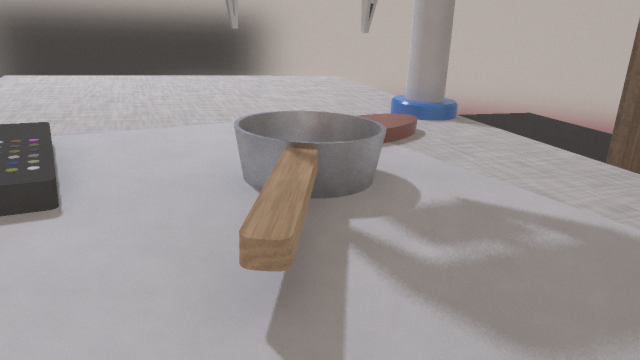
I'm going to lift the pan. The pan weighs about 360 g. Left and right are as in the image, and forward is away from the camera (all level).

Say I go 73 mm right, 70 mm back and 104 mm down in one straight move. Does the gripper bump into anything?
Yes
